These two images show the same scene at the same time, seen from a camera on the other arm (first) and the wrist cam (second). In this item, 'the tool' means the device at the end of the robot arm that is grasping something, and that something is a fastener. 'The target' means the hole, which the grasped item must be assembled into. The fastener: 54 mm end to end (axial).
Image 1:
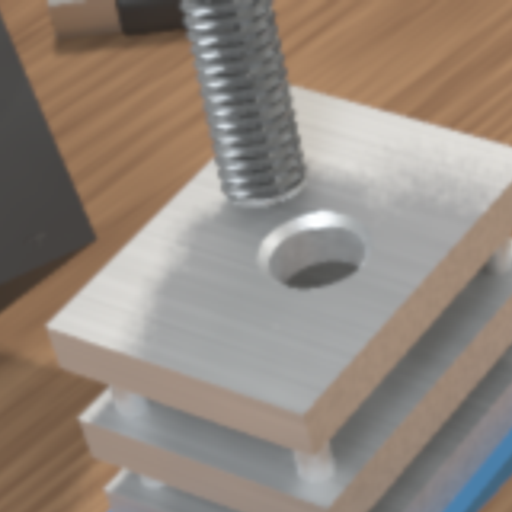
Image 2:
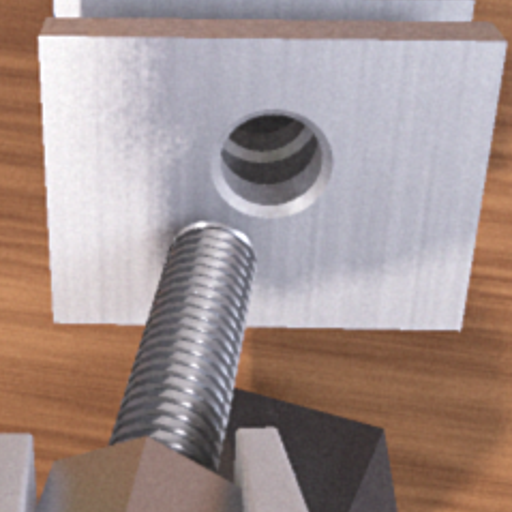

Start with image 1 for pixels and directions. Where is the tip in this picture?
(265, 188)
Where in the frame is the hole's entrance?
(315, 250)
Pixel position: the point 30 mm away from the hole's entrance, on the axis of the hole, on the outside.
(268, 55)
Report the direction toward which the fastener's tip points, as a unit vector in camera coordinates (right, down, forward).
[0.12, 0.75, 0.65]
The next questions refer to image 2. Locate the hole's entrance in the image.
(271, 165)
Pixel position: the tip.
(213, 255)
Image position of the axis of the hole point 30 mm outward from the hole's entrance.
(291, 297)
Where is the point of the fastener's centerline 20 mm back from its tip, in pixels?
(187, 360)
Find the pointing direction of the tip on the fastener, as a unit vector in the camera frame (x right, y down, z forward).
[0.20, -0.54, 0.82]
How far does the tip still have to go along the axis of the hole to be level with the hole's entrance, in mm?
1.2 mm
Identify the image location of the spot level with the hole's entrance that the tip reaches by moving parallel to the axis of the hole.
(213, 250)
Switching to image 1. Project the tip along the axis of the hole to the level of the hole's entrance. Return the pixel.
(267, 195)
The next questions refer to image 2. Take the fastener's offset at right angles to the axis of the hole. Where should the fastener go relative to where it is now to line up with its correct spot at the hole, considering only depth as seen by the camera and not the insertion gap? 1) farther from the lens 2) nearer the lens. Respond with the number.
2
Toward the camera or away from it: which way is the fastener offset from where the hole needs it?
Away
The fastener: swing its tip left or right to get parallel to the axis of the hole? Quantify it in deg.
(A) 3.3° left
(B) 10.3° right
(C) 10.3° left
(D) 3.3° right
C
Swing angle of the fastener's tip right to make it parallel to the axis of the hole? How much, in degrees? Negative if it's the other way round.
-10.3
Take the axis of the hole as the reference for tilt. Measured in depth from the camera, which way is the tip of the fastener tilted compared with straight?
Toward the camera
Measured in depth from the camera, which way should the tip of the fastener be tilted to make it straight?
Away from the camera
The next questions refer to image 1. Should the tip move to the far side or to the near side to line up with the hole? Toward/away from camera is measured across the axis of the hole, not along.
Near side
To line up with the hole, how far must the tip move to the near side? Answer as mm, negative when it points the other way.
13.9
